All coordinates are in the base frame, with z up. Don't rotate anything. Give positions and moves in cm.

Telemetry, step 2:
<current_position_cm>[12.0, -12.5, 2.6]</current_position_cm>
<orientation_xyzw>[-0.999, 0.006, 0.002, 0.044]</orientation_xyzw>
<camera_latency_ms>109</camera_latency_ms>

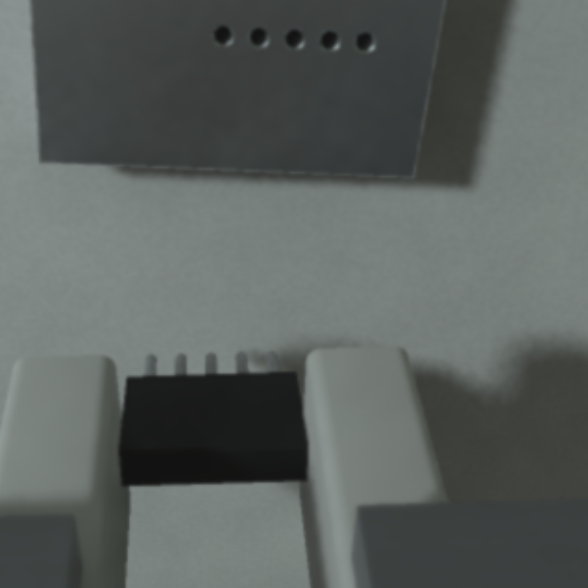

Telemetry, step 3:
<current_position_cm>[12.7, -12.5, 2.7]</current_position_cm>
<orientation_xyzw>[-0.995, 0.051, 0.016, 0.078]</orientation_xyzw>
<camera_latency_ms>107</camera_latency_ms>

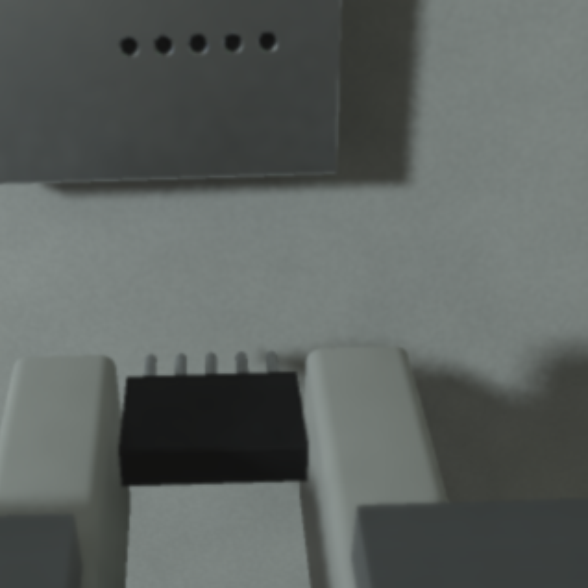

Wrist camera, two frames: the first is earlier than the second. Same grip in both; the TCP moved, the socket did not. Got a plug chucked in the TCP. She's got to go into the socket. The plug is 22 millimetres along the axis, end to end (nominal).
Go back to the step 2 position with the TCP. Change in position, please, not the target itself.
[-0.7, 0.0, -0.1]
